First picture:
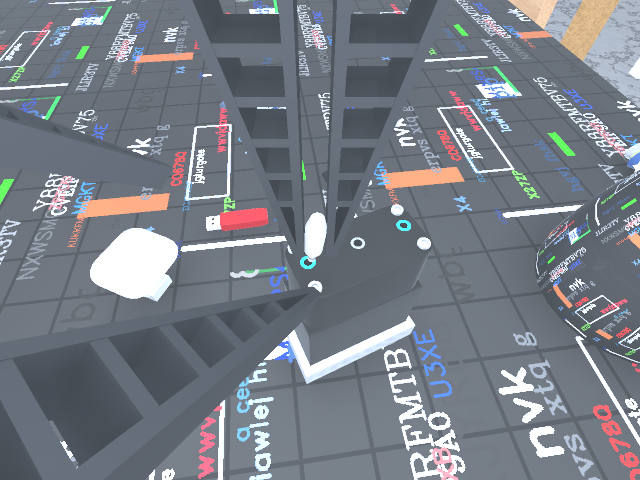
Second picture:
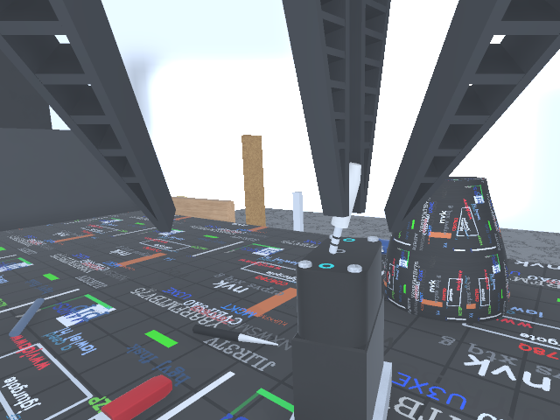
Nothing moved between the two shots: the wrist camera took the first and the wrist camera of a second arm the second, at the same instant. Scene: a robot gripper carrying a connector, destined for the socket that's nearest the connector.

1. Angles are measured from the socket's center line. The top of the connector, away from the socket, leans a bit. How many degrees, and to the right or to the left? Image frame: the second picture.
14° to the right

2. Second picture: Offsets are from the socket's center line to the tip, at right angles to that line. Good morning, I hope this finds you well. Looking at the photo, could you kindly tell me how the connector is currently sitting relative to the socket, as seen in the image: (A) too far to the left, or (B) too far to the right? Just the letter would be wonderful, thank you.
B

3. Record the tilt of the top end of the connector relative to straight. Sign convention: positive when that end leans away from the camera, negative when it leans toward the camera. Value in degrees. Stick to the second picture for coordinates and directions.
-8°
